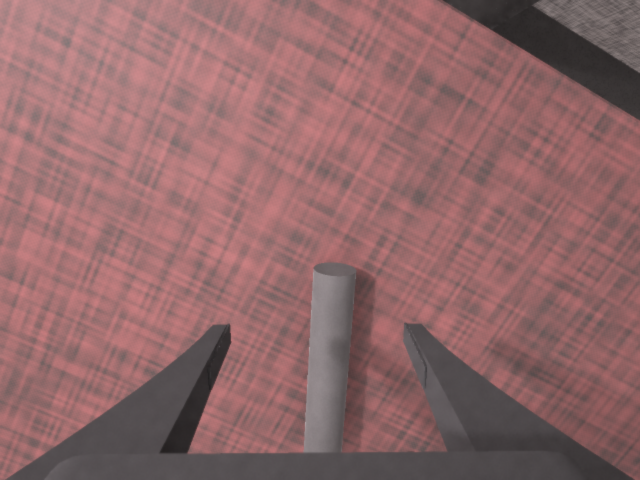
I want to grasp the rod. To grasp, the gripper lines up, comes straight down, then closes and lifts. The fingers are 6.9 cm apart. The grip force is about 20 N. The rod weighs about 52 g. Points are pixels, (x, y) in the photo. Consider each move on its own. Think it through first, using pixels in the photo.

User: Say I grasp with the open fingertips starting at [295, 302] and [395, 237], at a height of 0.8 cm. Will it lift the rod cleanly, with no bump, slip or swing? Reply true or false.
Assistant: Way in: clear.
The fingers overlap it by 1.6 cm from their tips.
They meet a corner or a slope.
That's too steep for friction to hold.
Answer: false

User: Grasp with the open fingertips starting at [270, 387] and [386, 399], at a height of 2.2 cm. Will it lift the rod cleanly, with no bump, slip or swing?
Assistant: Way in: clear.
The fingers overlap it by 0.3 cm from their tips.
They meet a corner or a slope.
That's too steep for friction to hold.
Answer: No

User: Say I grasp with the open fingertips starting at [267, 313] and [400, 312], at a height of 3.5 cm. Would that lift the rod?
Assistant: Way in: clear.
Between the pads: nothing. They close 1.1 cm short of it.
Answer: No.

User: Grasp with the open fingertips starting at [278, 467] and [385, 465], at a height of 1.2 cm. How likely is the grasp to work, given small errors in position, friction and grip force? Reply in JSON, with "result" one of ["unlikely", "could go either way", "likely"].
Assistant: Way in: clear.
Between the pads: nothing. They close 0.5 cm to the side of it.
Answer: {"result": "unlikely"}

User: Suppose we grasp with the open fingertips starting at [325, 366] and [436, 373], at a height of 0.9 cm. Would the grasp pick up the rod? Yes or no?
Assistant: Way in: a finger hits the rod at [325, 374].
Answer: No
